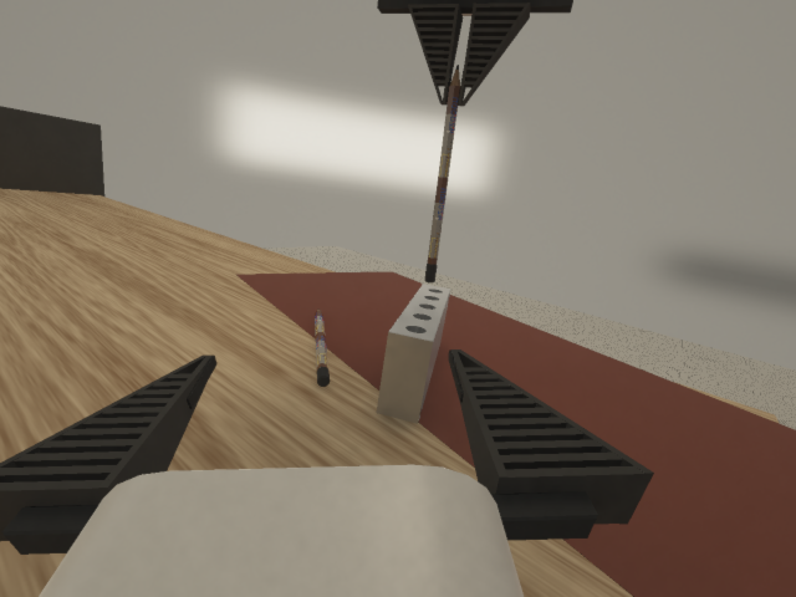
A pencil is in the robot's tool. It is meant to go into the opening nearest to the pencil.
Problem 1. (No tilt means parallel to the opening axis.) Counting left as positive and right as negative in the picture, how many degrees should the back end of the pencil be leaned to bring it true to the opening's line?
-2.4°
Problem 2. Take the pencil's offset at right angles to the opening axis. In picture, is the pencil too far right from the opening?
No
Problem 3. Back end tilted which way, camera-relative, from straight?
Toward the camera.
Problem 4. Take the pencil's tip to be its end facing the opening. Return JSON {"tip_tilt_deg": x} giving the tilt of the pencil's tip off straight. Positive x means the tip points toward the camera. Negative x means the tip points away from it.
{"tip_tilt_deg": -3.3}
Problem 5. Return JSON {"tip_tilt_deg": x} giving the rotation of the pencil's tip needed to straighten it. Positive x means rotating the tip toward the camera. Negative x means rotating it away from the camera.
{"tip_tilt_deg": 3.3}
